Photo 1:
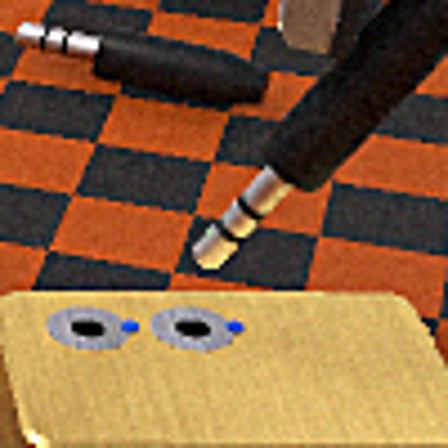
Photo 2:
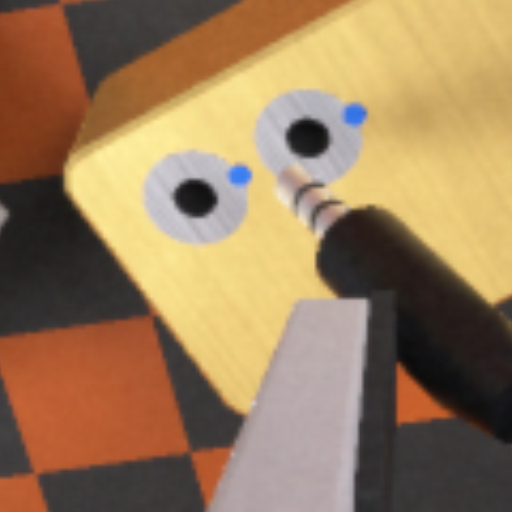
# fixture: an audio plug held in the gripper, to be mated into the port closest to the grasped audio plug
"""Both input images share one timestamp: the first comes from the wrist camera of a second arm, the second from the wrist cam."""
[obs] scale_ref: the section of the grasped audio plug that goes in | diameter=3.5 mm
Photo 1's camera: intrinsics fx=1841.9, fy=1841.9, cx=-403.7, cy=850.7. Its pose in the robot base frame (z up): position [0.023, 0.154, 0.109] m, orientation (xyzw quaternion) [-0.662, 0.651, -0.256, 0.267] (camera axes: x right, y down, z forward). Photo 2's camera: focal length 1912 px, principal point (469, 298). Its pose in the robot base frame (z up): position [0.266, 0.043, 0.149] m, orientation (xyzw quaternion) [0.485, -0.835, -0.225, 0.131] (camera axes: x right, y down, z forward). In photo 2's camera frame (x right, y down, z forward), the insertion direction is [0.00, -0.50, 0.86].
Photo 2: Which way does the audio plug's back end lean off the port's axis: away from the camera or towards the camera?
Towards

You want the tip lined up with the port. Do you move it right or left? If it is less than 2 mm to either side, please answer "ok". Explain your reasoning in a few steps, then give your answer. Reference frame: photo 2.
Tip at (291, 182), port at (308, 138)
Gap along the axis ≈ 8.4 mm
Pushed straight in, it lands at (299, 138)
Its miss has a component of 8.3 px left
Scale that way ≈ 11.51 px/mm
Offset = 8.3 / 11.51 = 0.7 mm
Answer: ok

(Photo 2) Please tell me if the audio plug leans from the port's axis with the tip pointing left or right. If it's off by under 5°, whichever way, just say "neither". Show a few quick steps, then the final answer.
Tip at (291, 182)
30 mm back along its center line: (455, 344)
If it were straight, that would be at (257, 375)
The difference has a component of 190.3 px right
At about 14.15 px/mm, that's 190.3 / 14.15 = 13.4 mm
Its back end leans asin(13.4 / 30) = 27° that way, so its tip points left
Answer: Left

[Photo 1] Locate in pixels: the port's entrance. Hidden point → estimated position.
(192, 328)

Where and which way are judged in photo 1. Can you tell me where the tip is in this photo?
(203, 259)

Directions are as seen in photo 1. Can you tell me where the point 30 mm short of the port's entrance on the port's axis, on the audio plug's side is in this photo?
(259, 64)

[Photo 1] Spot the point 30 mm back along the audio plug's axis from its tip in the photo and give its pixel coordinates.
(406, 40)

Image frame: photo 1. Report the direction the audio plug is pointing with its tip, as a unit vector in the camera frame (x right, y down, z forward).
[-0.39, 0.45, 0.80]

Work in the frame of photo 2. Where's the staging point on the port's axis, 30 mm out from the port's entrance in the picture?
(278, 313)

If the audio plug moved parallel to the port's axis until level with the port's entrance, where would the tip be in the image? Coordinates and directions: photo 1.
(186, 327)

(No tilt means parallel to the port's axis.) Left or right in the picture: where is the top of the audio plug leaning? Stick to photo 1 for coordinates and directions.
Right

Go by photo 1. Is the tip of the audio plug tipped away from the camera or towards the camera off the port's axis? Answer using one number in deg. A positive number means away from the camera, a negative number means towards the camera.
5

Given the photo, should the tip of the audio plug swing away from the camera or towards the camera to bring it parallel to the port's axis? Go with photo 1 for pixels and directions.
Towards
